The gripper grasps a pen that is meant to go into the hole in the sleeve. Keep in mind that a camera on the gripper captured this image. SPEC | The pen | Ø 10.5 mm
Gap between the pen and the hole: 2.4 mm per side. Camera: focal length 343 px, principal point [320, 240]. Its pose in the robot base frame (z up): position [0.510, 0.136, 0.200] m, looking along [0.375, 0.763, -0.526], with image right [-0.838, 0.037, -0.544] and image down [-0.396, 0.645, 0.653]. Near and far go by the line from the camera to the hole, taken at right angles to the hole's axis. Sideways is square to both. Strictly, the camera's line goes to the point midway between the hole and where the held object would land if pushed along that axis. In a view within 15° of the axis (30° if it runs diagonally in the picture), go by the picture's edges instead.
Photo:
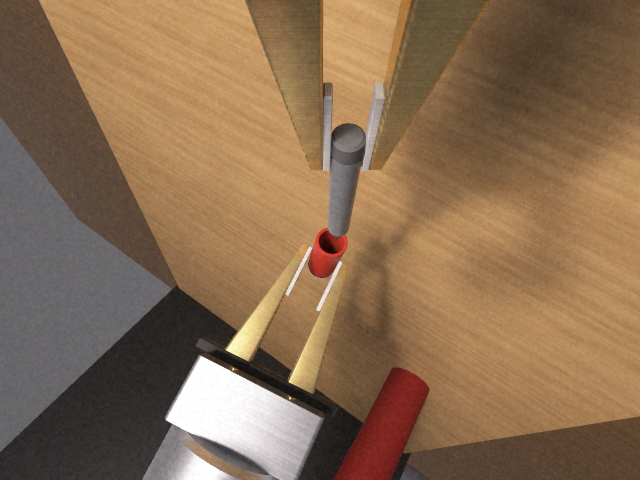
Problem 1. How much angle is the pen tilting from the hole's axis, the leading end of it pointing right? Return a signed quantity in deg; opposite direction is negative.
6
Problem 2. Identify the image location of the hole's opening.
[331, 241]
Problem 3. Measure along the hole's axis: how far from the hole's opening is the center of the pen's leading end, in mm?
18.6 mm
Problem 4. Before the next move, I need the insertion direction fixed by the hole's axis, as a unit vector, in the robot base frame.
[0.30, 0.94, -0.16]
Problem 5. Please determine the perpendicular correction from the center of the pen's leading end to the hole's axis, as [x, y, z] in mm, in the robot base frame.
[2.8, -1.8, -5.1]
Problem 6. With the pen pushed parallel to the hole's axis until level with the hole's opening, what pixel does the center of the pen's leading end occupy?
[331, 250]
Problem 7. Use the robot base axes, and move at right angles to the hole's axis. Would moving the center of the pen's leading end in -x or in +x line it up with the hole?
+x
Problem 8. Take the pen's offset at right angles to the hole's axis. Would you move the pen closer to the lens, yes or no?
No
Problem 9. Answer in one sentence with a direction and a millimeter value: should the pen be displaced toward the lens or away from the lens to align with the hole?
It should be displaced 5.7 mm away from the lens.
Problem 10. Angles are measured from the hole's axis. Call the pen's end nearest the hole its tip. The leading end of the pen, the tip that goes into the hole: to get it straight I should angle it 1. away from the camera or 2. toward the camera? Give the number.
2
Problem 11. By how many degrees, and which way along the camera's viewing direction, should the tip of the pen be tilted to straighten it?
5° toward the camera
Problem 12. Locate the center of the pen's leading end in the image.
[337, 238]
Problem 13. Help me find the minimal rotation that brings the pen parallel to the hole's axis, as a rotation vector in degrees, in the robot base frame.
[6, -3, -5]
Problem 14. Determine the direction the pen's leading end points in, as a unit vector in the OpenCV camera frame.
[0.01, 0.35, 0.94]
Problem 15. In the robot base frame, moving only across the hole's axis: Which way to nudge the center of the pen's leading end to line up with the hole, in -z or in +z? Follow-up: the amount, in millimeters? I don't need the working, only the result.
-z, 5.1 mm
